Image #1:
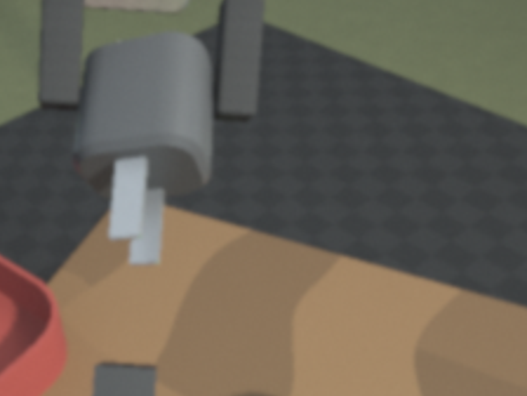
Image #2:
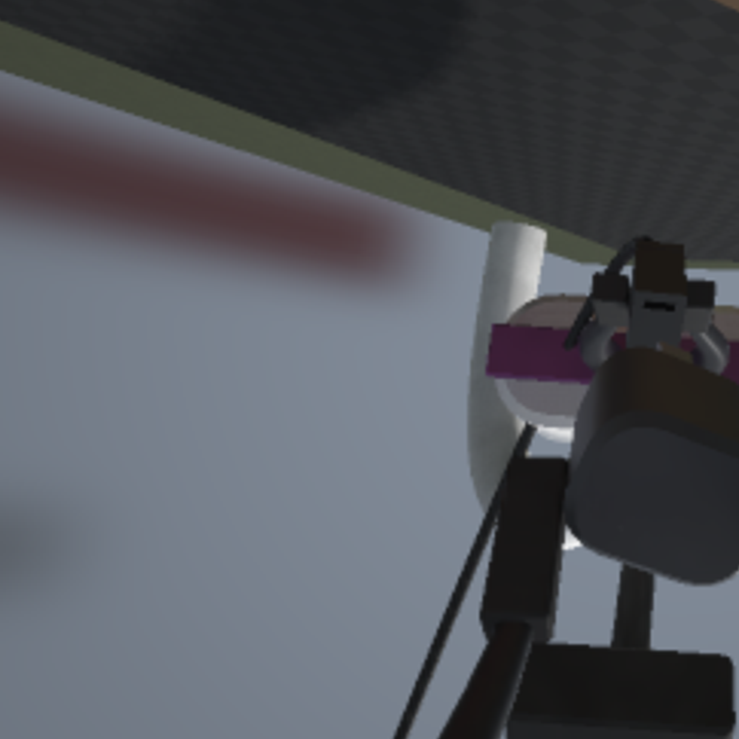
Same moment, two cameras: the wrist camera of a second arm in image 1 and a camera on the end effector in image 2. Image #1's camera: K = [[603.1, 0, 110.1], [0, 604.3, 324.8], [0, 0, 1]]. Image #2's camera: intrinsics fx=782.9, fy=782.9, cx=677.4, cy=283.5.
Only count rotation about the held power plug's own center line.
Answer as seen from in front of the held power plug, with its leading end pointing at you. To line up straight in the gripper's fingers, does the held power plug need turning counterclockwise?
no

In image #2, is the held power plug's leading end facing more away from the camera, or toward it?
away

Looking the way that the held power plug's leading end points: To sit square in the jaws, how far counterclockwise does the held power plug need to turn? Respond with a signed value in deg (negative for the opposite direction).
23

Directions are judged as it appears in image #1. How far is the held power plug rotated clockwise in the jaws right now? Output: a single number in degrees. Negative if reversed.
-23
